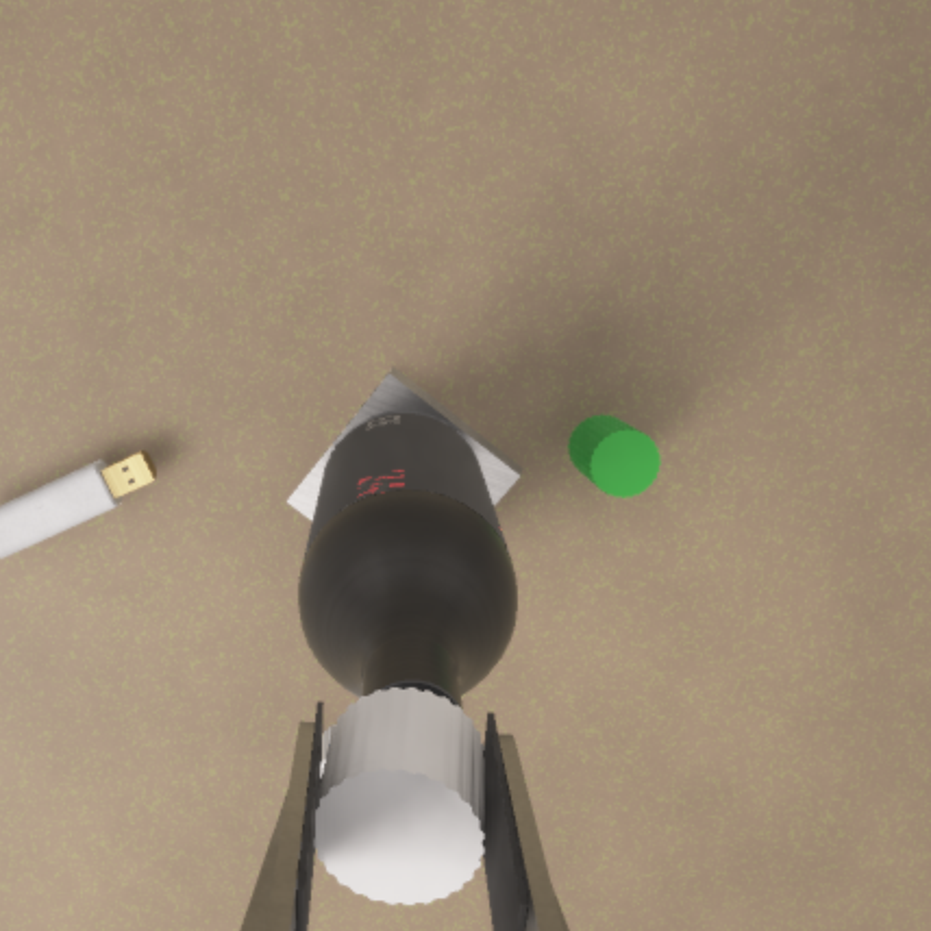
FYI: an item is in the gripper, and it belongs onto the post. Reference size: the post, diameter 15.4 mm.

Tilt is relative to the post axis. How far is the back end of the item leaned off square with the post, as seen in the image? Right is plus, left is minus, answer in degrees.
-5°
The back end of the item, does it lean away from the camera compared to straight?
Yes
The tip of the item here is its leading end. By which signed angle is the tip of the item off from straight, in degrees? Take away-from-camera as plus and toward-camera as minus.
-6°
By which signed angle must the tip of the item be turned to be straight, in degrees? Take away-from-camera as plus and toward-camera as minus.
+6°
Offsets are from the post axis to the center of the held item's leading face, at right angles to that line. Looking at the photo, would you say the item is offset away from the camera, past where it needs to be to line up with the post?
No
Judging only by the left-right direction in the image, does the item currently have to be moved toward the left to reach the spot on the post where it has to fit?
No
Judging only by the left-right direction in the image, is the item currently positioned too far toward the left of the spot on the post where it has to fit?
Yes
